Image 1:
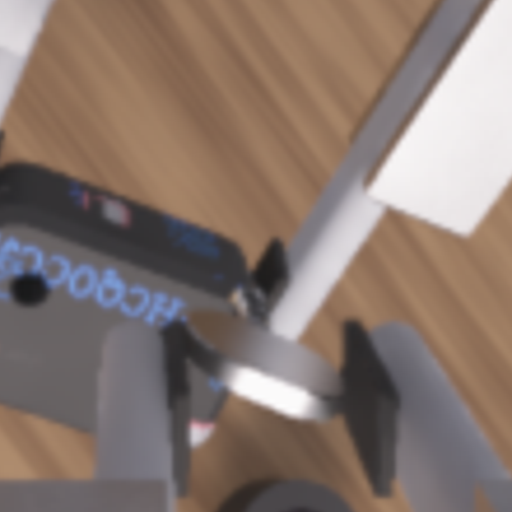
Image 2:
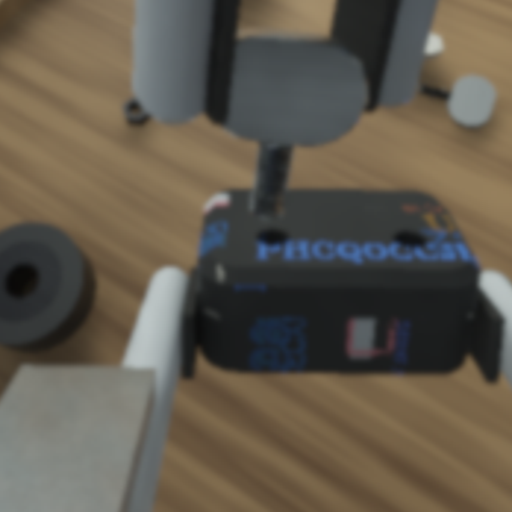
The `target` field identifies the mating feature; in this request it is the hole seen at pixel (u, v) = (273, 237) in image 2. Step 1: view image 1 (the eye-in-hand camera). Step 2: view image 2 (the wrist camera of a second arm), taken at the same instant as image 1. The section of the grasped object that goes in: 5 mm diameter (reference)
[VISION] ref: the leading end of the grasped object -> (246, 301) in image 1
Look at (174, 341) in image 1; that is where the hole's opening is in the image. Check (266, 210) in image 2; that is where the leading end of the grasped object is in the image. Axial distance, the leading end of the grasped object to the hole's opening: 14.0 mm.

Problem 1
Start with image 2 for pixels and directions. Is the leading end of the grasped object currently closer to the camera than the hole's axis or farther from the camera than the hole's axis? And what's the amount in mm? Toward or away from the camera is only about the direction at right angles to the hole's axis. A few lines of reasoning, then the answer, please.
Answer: Image 2: leading end at (266, 210), hole at (273, 237)
Image 1: leading end at (246, 301), hole at (174, 341)
Let g be the gap along the axis, d the offset away from image 2's camera, and s the offset to the right in image 2
s ≈ -1.2 mm
In image 2 it looks 3.7 mm out along the axis: 0.86 g + 0.5 d = 3.7
In image 1 it looks 10.6 mm across the axis (right is positive): -0.58 d - 0.81 s = 10.6
Solving: g = 14.0 mm, d = -16.6 mm
Answer: closer, 16.6 mm
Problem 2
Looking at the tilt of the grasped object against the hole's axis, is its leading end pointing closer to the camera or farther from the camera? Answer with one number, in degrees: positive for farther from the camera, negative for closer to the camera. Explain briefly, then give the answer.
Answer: Leading end at (266, 210)
20 mm back along its center line: (286, 81)
If it were straight, that would be at (269, 75)
The difference has a component of 3.8 px closer to the camera
At about 2.2 px/mm, that's 3.8 / 2.2 = 1.7 mm
Its rear end leans asin(1.7 / 20) = 5° that way, so its leading end points farther from the camera
Answer: 5
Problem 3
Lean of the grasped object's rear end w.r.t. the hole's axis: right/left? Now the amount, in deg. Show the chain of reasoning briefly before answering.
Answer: Leading end at (266, 210)
20 mm back along its center line: (286, 81)
If it were straight, that would be at (269, 75)
The difference has a component of 16.5 px right
At about 7.68 px/mm, that's 16.5 / 7.68 = 2.1 mm
Its rear end leans asin(2.1 / 20) = 6° that way, so its leading end points left
Answer: right, 6 deg
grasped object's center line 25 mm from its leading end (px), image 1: (269, 385)
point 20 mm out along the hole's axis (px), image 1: (188, 419)
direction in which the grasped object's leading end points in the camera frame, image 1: [0.00, -0.23, 0.97]
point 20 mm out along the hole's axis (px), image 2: (276, 130)
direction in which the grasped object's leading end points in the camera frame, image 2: [-0.11, 0.88, 0.47]
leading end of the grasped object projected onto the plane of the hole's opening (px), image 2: (264, 292)
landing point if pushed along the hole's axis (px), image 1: (231, 255)
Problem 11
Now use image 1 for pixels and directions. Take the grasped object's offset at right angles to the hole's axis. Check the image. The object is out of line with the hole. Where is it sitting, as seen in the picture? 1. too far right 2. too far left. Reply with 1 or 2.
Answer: 1
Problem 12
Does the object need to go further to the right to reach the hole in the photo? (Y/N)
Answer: N
